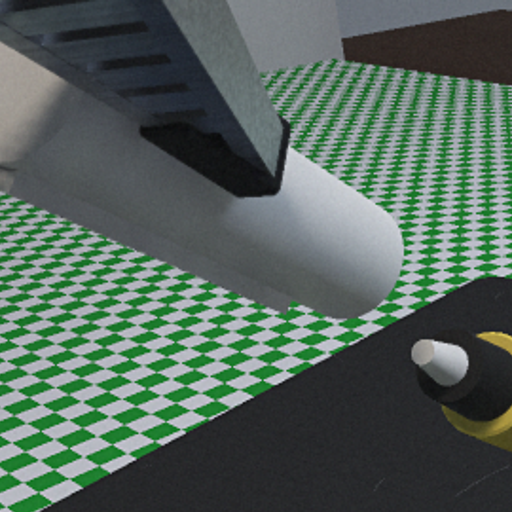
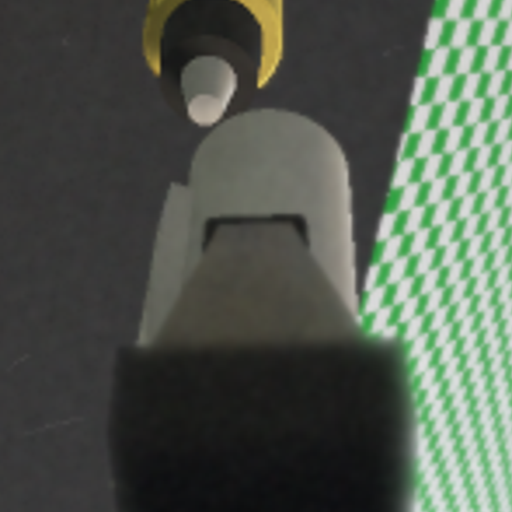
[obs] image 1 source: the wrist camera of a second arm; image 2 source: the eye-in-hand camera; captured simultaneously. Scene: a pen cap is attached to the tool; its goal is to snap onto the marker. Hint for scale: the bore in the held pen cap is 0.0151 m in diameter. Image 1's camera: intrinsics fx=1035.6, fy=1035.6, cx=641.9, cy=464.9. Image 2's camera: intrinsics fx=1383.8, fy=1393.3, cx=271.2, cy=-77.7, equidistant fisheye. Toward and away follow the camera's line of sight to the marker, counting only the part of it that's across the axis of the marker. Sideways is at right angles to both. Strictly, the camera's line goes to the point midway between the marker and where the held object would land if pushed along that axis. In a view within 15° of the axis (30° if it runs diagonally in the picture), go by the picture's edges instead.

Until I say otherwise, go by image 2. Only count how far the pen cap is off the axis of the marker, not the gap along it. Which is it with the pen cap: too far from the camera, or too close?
Too close to the camera, 1.7 mm.

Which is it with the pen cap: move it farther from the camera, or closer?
Move it farther from the camera, 1.7 mm.

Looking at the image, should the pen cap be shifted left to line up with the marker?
Yes

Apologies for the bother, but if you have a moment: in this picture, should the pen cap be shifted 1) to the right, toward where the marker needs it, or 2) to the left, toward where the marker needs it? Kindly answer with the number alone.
2

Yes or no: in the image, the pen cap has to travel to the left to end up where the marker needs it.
Yes
